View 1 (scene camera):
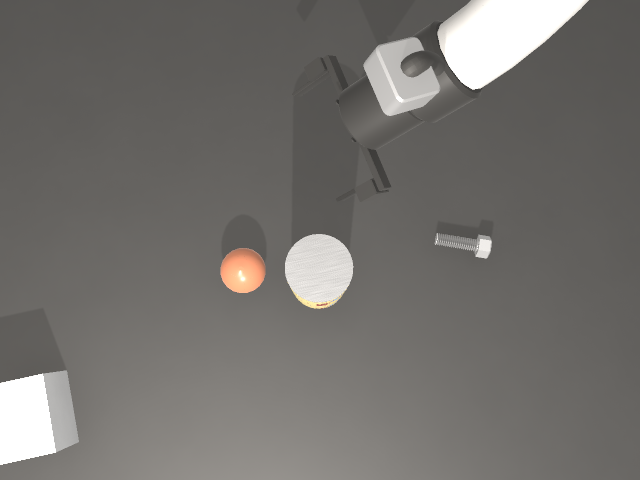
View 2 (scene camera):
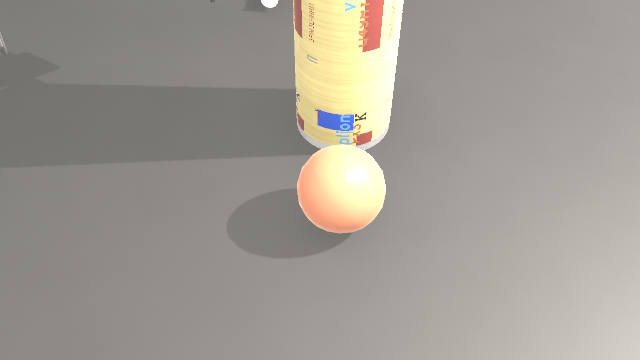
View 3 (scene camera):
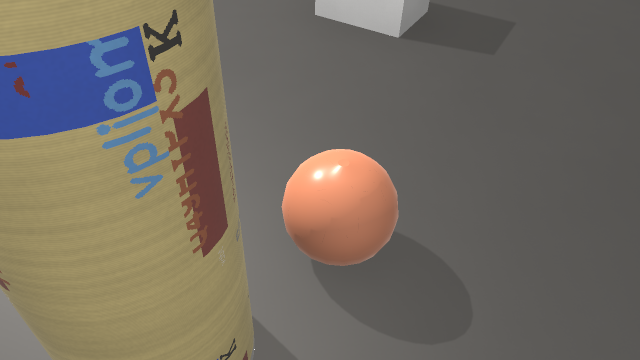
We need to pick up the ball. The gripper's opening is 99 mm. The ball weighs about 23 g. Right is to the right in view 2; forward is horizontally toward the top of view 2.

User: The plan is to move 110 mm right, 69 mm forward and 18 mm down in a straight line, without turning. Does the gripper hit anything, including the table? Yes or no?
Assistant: No
